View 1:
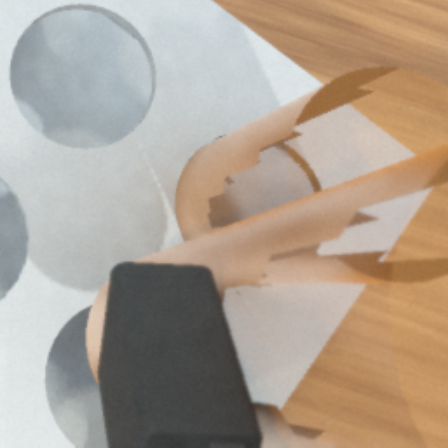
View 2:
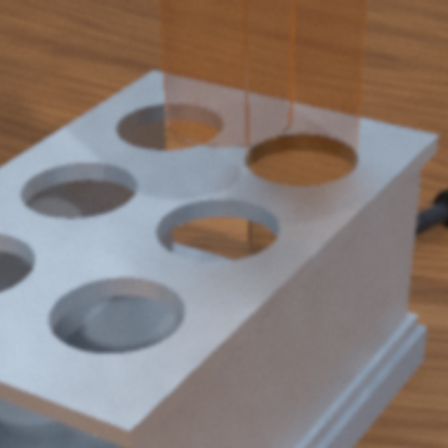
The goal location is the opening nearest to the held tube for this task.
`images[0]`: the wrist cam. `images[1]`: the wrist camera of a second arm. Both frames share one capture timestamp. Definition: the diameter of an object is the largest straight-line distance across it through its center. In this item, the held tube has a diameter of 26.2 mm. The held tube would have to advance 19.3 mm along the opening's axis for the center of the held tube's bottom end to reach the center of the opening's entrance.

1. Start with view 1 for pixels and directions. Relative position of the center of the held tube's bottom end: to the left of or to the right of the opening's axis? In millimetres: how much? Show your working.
Tip at (169, 341), opening at (123, 381)
Gap along the axis ≈ 19.3 mm
Pushed straight in, it lands at (145, 336)
Its miss has a component of 24.0 px right
Scale that way ≈ 5.86 px/mm
Offset = 24.0 / 5.86 = 4.1 mm
Answer: Right, 4.1 mm
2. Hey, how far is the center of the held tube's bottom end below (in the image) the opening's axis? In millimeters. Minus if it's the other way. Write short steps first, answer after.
Tip at (169, 341), opening at (123, 381)
Gap along the axis ≈ 19.3 mm
Pushed straight in, it lands at (145, 336)
Its miss has a component of 45.0 px toward the top of the picture
Scale that way ≈ 6.21 px/mm
Offset = 45.0 / 6.21 = 7.2 mm
Answer: -7.2
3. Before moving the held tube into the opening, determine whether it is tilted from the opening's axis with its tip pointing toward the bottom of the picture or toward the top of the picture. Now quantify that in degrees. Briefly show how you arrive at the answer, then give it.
Tip at (169, 341)
50 mm back along its center line: (271, 341)
If it were straight, that would be at (266, 363)
The difference has a component of 22.3 px toward the top of the picture
At about 9.59 px/mm, that's 22.3 / 9.59 = 2.3 mm
Its back end leans asin(2.3 / 50) = 3° that way, so its tip points toward the bottom of the picture
Answer: Down, 3°
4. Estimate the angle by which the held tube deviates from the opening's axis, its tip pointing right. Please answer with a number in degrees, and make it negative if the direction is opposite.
-1
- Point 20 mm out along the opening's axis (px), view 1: (146, 392)
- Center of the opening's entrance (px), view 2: (217, 229)
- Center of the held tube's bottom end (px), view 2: (229, 125)
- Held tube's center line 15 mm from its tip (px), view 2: (227, 48)
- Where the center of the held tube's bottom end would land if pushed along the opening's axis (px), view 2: (231, 211)
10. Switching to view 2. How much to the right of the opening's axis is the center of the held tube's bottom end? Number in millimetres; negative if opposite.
+3.2
